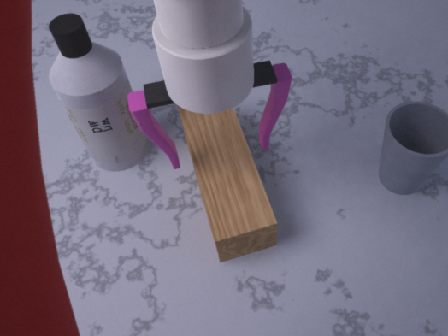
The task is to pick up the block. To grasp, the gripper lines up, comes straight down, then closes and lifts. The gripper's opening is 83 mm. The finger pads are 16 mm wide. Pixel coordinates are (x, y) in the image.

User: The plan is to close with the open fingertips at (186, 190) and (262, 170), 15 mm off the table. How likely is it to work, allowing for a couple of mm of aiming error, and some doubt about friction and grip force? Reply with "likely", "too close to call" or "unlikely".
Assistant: likely
